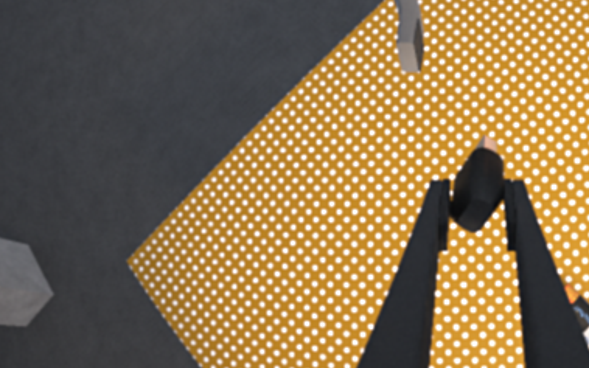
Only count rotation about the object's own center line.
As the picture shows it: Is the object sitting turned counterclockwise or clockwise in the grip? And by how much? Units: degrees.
31° clockwise
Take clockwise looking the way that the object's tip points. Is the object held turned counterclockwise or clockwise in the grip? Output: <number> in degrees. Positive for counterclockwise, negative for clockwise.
-31
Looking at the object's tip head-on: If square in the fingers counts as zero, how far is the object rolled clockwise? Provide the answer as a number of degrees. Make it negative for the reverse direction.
-31
